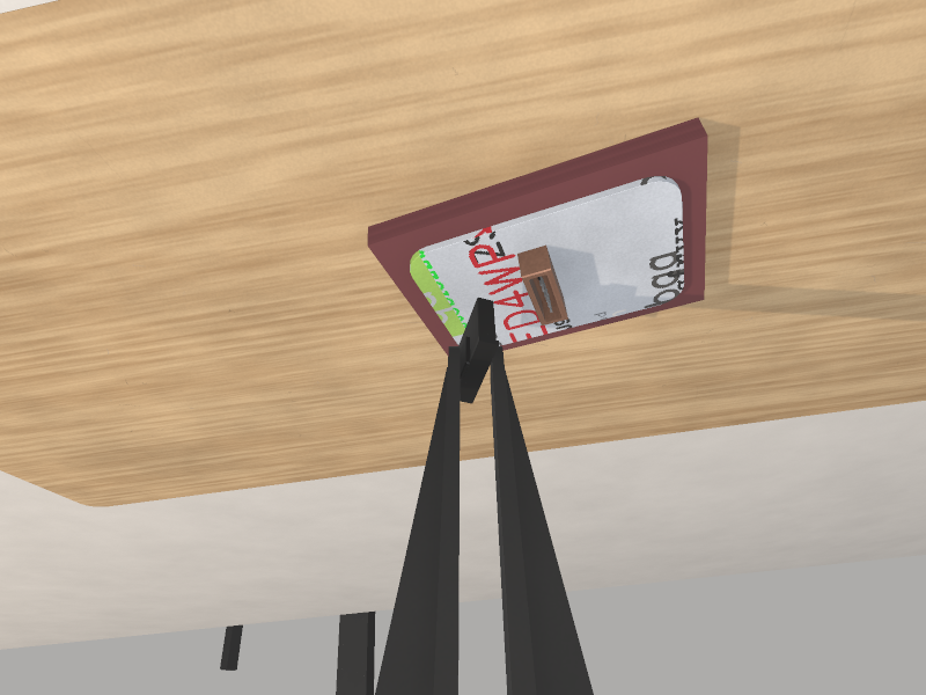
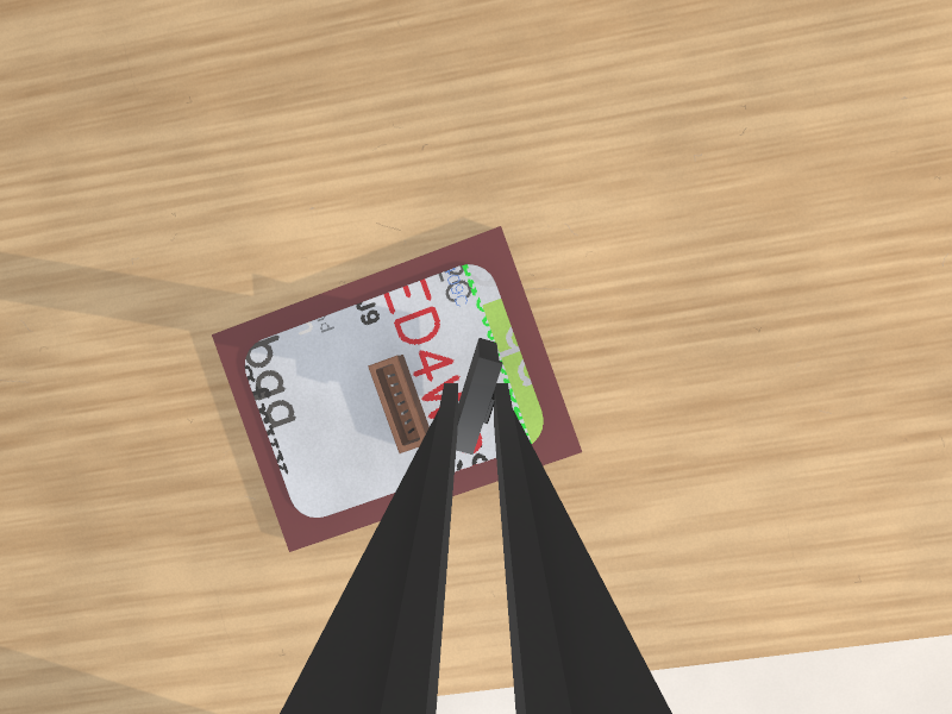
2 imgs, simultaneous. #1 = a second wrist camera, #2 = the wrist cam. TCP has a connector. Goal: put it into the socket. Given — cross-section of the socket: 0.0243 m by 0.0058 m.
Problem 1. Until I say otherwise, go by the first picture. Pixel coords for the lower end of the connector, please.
[474, 326]
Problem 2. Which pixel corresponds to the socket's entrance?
[546, 299]
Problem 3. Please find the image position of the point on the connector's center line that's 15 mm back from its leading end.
[475, 356]
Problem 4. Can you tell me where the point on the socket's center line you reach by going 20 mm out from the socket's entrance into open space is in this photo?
[556, 351]
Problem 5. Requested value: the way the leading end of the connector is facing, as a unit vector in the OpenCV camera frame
[0.00, -0.65, 0.76]
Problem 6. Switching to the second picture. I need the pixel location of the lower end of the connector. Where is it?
[475, 378]
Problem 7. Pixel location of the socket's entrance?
[397, 404]
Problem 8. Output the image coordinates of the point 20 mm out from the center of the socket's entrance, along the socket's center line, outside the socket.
[382, 412]
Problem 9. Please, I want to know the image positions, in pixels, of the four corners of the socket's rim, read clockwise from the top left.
[375, 369], [393, 363], [420, 440], [402, 446]
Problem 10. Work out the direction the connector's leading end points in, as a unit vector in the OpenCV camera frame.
[0.00, -0.28, 0.96]
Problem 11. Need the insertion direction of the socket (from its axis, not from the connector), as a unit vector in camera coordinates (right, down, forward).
[0.07, -0.02, 1.00]
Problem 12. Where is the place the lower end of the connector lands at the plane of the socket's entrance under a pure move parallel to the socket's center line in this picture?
[476, 377]
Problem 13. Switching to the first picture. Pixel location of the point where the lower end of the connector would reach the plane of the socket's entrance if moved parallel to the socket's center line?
[473, 319]
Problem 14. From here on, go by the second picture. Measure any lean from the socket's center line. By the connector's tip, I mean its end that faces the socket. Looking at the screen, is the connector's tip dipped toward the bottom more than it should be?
No
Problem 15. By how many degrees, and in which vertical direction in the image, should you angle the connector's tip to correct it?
15° down
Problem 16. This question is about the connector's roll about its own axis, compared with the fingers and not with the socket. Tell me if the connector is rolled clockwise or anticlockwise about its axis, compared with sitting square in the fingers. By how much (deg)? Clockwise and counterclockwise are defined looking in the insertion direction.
17° clockwise
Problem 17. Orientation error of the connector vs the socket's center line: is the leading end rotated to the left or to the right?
Left
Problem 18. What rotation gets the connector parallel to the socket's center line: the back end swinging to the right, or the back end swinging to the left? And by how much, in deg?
4° left
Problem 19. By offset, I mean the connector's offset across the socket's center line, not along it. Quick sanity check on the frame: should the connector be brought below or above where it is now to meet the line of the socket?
Below
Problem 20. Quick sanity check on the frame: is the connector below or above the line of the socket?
Above
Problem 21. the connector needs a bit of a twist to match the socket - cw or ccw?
ccw
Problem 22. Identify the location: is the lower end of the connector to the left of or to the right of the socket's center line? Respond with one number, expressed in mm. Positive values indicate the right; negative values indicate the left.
+24
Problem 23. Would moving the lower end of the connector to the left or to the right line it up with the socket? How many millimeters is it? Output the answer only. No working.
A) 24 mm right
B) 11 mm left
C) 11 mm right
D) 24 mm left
D
